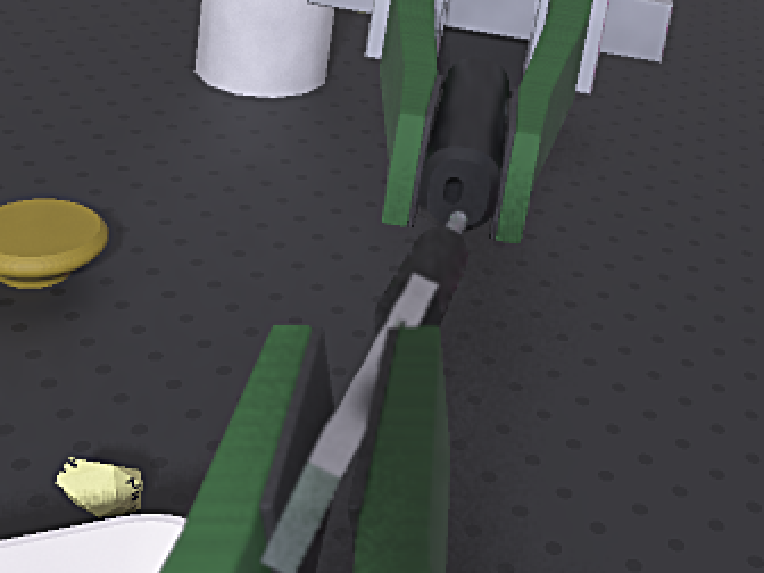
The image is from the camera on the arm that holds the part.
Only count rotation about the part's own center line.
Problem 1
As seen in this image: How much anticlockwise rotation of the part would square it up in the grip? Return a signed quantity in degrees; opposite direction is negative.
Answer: +25

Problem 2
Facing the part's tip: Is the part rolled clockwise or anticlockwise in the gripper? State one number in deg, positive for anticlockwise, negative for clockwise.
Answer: +25
